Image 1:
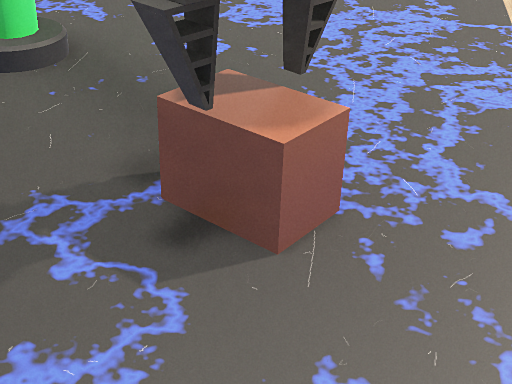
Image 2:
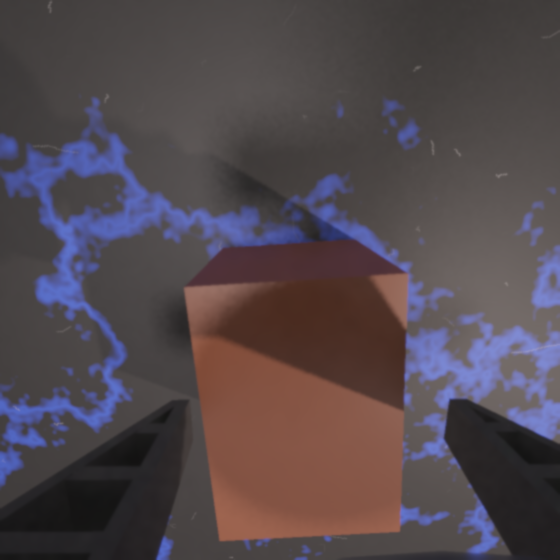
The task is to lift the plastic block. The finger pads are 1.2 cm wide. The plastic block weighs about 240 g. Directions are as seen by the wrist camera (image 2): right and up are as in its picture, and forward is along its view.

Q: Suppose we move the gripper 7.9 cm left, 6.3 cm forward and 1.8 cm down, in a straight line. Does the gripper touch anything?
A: Yes

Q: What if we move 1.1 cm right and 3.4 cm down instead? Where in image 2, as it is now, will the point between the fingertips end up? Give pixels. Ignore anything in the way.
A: [360, 551]

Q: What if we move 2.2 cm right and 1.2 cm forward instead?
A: [391, 403]

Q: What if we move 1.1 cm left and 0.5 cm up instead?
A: [277, 401]

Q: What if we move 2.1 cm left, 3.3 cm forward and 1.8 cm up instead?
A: [249, 331]

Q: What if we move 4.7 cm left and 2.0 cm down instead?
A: [135, 499]

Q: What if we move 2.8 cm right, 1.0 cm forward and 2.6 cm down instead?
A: [414, 496]
